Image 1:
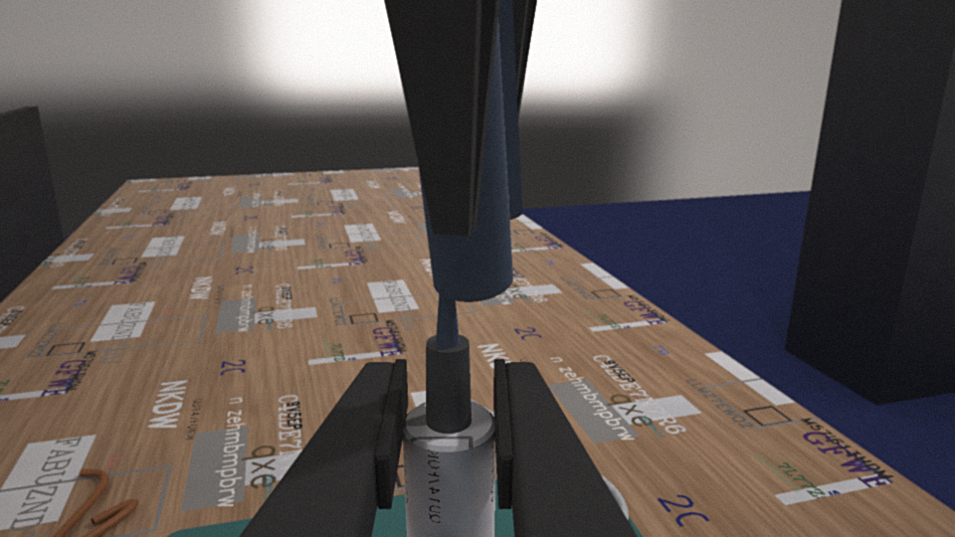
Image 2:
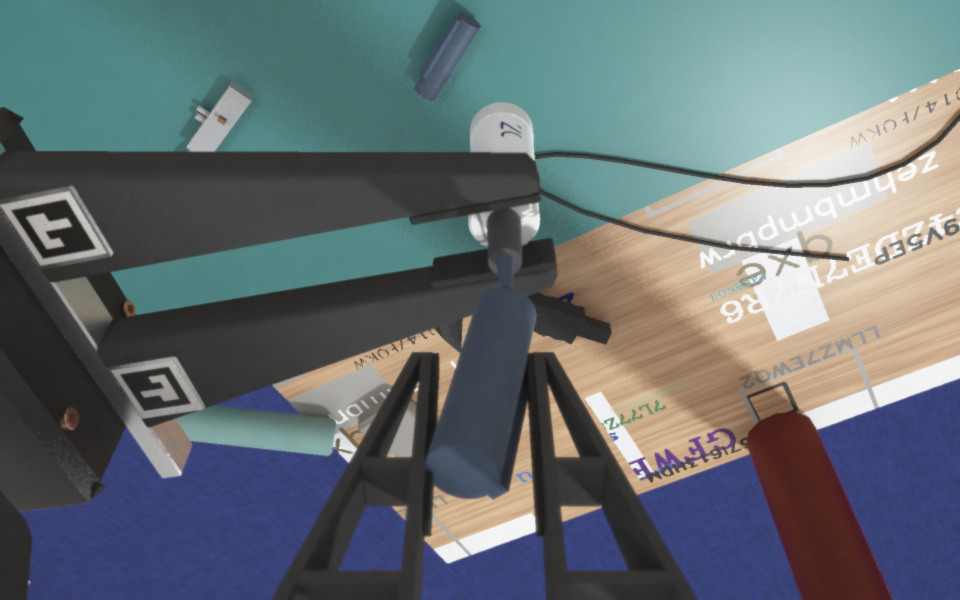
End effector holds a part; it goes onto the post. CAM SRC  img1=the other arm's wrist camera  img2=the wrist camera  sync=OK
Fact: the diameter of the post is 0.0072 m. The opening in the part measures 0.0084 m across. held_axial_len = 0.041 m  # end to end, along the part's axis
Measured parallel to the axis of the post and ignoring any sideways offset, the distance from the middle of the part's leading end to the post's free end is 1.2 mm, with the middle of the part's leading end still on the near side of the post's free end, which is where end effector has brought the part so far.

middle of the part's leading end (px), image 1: [473, 281]
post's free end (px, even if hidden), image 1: [446, 286]
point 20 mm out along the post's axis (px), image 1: [444, 149]
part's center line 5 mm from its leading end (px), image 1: [470, 250]
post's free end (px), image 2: [505, 291]
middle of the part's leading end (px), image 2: [505, 311]
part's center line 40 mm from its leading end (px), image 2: [463, 468]
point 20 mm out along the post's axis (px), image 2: [507, 364]
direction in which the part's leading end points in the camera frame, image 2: [0.19, -0.58, 0.79]
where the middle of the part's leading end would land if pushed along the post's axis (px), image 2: [505, 307]
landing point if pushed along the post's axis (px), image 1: [473, 288]

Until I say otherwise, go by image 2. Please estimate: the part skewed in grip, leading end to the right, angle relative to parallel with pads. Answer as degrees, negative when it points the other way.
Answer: 10.7

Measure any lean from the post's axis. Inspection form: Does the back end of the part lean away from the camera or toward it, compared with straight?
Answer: The back end leans 2.7° toward the camera.

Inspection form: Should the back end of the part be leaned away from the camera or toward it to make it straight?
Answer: The back end should be leaned 2.7° away from the camera.

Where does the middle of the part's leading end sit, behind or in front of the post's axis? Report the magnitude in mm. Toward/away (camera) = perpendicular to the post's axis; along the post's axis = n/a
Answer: behind, 4.0 mm

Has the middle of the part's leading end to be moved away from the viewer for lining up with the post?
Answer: no

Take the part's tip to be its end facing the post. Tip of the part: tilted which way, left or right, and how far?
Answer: 10.2° to the right

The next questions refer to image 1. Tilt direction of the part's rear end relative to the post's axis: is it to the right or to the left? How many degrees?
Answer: left, 4.7°
